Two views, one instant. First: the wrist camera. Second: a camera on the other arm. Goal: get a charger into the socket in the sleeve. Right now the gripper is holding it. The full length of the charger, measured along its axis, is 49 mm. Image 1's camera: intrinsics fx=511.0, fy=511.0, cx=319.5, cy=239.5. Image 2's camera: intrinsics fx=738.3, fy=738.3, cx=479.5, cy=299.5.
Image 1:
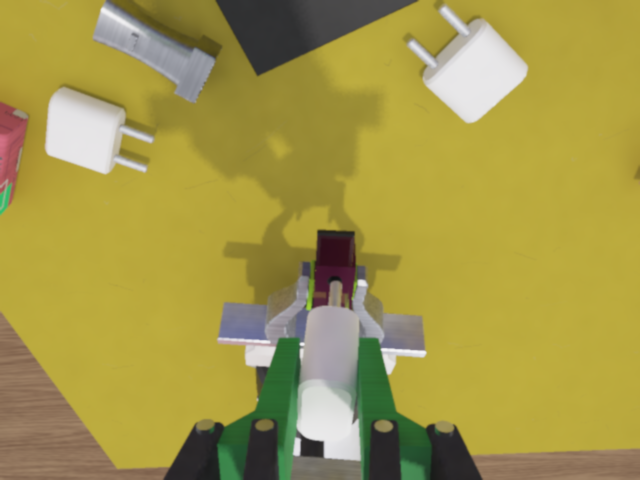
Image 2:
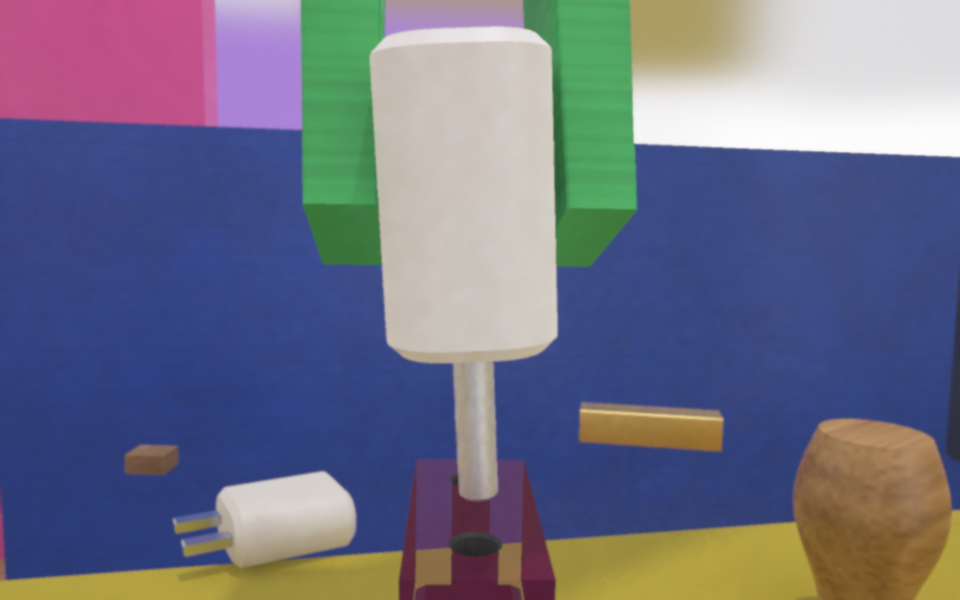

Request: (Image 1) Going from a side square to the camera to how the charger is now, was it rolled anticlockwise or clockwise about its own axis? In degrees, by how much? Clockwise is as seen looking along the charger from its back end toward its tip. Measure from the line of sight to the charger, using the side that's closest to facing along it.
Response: 0°
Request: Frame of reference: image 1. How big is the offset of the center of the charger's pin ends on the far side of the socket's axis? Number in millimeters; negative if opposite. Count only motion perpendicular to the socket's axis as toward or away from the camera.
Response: -3.4
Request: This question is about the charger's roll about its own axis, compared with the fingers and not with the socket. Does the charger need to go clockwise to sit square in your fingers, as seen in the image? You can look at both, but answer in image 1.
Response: No
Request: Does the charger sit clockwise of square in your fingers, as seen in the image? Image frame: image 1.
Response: Yes
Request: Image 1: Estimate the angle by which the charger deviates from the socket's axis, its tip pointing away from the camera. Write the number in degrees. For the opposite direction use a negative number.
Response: -2
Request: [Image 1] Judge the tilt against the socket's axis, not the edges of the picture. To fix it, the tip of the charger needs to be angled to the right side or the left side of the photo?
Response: It needs to be angled to the left side.
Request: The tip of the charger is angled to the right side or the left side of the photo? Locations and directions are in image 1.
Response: It is angled to the right side.
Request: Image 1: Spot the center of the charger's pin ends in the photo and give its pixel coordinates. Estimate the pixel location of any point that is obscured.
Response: (334, 300)
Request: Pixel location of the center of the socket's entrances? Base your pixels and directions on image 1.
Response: (333, 298)
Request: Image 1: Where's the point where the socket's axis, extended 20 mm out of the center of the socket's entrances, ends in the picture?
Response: (332, 336)
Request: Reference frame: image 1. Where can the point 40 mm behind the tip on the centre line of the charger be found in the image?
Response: (327, 390)
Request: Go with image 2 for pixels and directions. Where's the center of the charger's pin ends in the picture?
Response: (476, 462)
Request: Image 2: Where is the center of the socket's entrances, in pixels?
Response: (473, 508)
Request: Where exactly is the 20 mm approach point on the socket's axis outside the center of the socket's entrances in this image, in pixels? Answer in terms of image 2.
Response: (476, 347)
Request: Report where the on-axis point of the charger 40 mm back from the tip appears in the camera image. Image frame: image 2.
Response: (463, 139)
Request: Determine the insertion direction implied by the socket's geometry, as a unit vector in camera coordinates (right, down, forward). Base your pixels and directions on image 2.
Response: [-0.02, 0.99, 0.13]
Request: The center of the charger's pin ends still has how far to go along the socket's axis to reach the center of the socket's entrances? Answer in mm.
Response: 4.6 mm
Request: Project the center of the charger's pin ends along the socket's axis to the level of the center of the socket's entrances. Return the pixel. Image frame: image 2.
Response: (475, 497)
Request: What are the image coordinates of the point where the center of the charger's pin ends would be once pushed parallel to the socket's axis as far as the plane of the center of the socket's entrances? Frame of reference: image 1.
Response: (334, 292)
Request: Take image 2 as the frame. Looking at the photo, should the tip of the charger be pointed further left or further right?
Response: It should be pointed further left.
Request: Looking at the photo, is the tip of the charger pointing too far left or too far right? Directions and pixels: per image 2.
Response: It's pointing too far right.
